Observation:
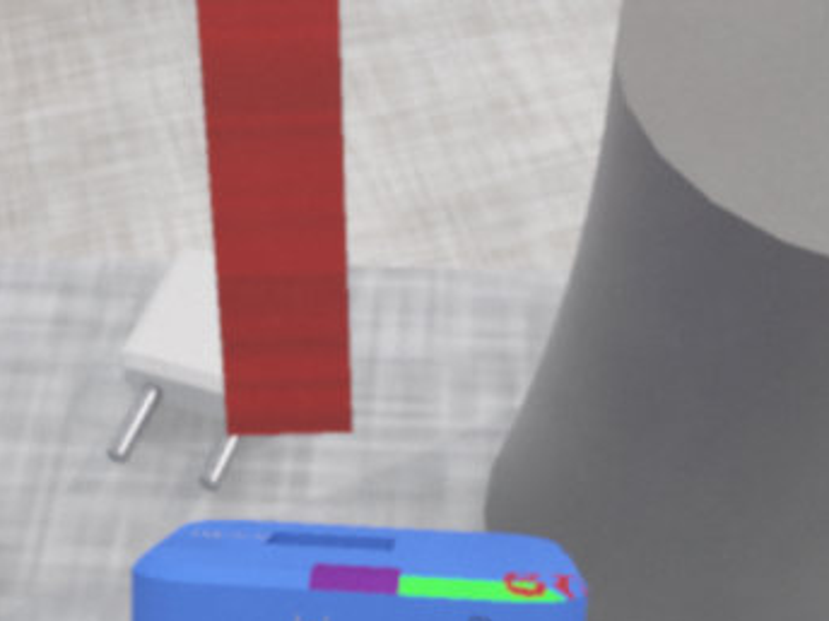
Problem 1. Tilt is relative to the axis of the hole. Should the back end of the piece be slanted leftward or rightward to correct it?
It should be slanted rightward.
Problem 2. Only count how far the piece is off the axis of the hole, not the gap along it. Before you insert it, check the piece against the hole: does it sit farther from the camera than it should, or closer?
Closer
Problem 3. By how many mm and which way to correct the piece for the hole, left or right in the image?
4 mm right
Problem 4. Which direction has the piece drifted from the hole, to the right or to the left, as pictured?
It has drifted to the left.
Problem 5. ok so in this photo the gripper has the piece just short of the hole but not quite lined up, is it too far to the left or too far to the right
too far to the left
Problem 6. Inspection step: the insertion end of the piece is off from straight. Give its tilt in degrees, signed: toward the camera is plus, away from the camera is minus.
-9°
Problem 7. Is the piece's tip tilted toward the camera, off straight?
No.
